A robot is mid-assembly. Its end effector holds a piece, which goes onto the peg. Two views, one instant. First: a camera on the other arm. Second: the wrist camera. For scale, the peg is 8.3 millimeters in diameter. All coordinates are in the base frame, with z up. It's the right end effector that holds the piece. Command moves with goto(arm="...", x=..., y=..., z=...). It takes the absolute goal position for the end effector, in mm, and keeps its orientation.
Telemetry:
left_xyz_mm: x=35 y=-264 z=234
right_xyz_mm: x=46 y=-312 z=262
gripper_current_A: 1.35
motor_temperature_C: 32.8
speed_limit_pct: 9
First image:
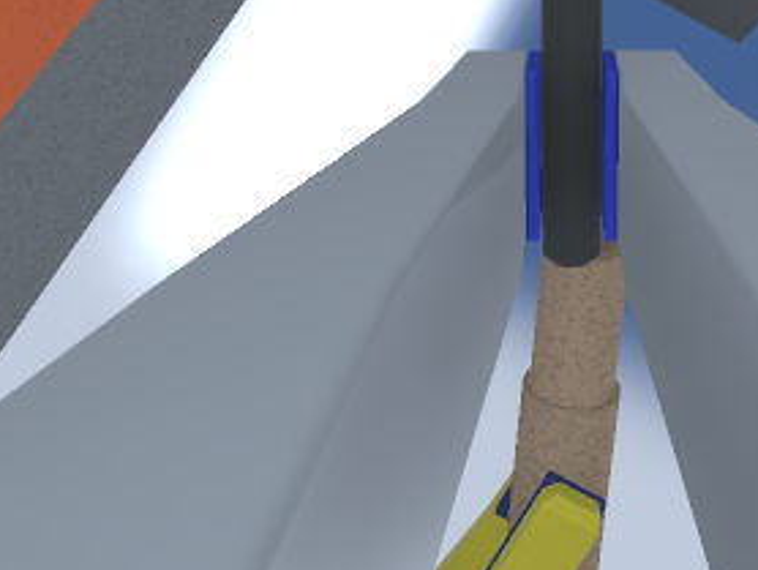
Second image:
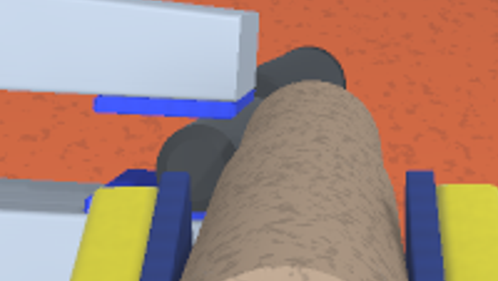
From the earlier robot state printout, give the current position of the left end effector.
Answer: x=35 y=-264 z=234
